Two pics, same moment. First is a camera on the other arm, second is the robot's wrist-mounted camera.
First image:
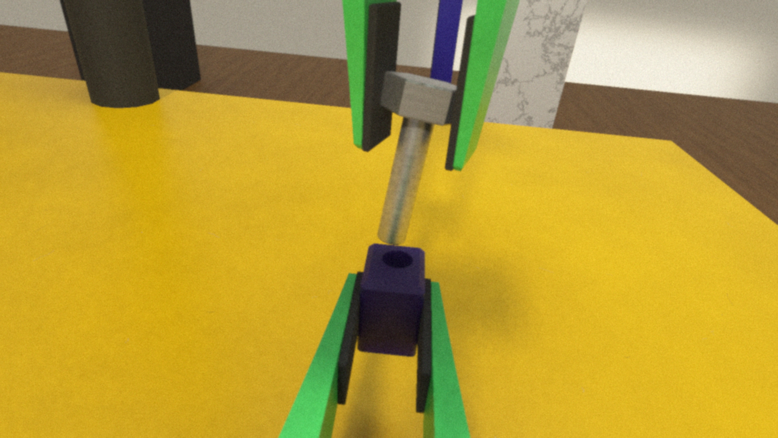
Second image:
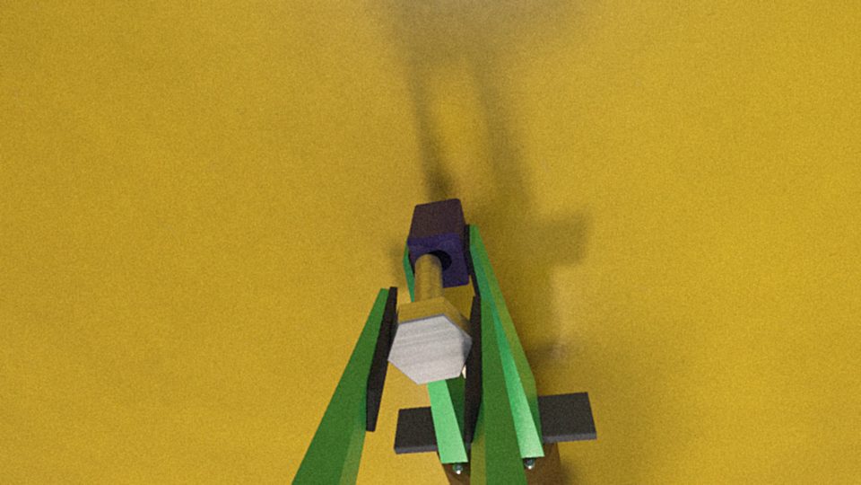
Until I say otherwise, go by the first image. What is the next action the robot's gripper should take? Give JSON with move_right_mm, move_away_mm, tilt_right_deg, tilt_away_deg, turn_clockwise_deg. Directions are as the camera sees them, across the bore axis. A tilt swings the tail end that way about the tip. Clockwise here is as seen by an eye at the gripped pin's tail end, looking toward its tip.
{"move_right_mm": 2.6, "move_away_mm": -2.5, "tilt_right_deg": -7, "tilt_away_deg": -7, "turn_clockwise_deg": 0}
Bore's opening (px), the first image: (397, 259)
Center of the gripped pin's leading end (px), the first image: (390, 238)
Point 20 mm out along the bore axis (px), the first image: (403, 200)
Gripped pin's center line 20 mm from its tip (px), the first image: (405, 176)
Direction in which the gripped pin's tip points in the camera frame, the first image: [-0.22, 0.90, 0.38]
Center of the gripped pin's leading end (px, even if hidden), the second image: (428, 265)
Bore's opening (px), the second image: (438, 260)
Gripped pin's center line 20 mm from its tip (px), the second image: (428, 296)
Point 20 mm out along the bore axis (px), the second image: (434, 298)
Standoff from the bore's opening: 5.4 mm
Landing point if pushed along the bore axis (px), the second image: (429, 256)
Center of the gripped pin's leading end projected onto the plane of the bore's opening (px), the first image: (389, 253)
